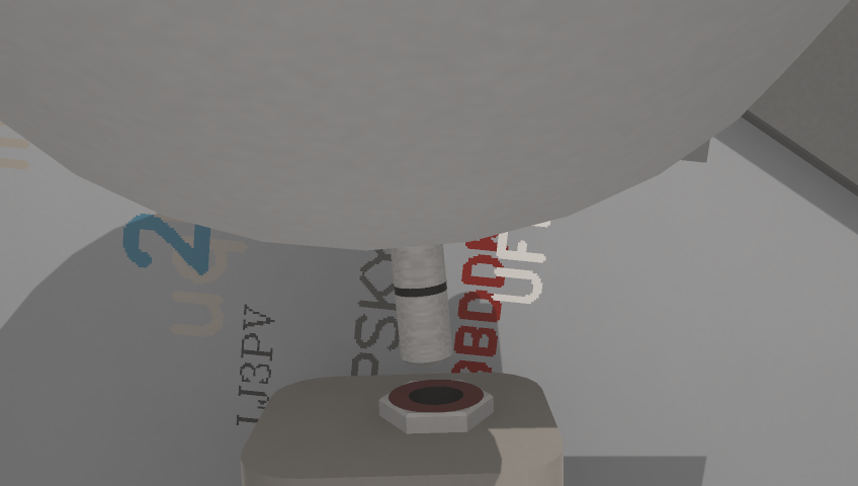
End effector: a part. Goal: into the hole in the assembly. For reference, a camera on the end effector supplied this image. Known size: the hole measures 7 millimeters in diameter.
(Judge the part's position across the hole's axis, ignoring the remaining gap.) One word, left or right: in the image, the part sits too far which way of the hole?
left

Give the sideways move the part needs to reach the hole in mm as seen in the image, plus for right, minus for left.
+1 mm

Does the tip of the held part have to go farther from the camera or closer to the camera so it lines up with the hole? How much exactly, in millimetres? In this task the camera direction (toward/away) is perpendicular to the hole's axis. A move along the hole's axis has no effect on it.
farther, 2 mm

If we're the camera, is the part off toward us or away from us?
toward us

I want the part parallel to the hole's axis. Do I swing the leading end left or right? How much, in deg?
left, 3°

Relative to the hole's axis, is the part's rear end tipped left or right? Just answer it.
left
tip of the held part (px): [427, 361]
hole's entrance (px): [436, 395]
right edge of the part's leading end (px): [445, 360]
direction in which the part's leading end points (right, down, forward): [0.09, 0.98, 0.17]
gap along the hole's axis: 5 mm
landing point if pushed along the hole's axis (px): [428, 401]
